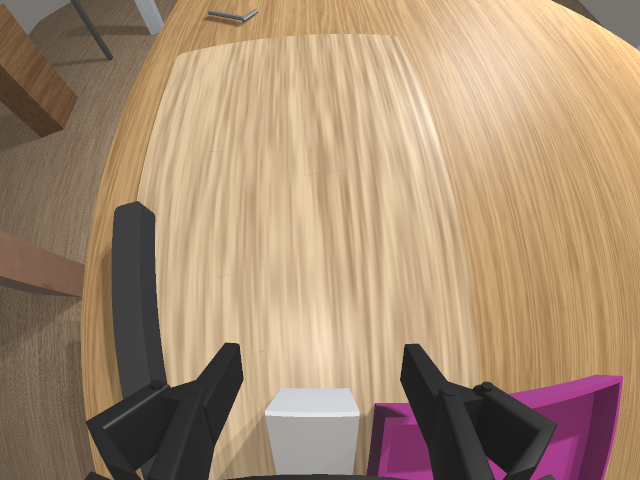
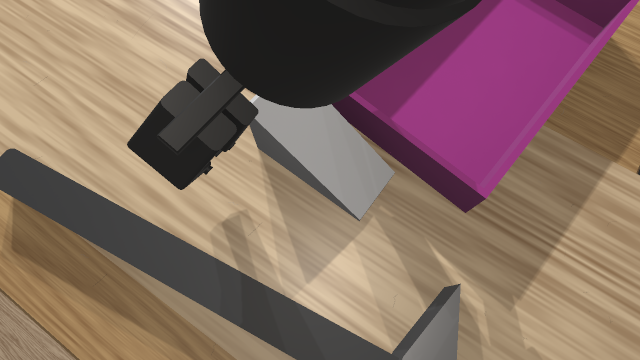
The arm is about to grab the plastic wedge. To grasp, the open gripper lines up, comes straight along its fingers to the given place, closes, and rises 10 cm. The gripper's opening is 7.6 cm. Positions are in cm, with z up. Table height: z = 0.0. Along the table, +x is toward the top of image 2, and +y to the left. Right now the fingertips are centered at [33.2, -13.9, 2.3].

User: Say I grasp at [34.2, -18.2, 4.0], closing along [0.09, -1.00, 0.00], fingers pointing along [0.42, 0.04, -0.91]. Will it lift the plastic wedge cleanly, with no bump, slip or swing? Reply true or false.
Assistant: false
